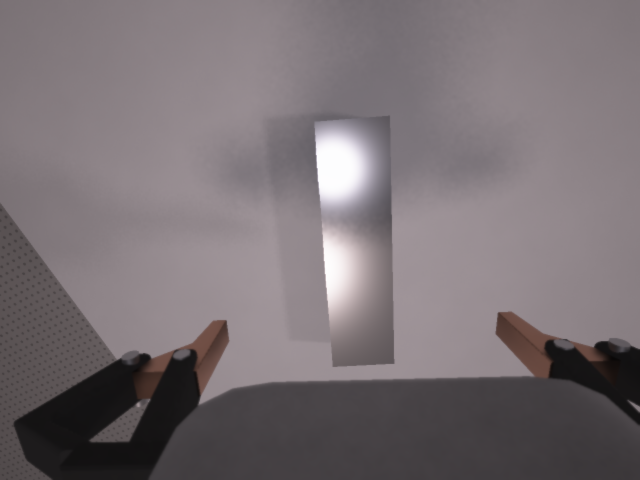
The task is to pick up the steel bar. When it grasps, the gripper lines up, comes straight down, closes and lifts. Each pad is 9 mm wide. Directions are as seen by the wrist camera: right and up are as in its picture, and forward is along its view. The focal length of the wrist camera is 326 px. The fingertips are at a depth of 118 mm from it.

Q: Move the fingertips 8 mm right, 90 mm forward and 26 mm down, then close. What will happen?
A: It swings in the fingers, since they grip too far from its center of mass.

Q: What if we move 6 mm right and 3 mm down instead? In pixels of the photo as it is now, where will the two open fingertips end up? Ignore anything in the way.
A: [243, 340] and [512, 332]

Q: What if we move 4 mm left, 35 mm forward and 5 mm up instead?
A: [240, 300] and [447, 293]
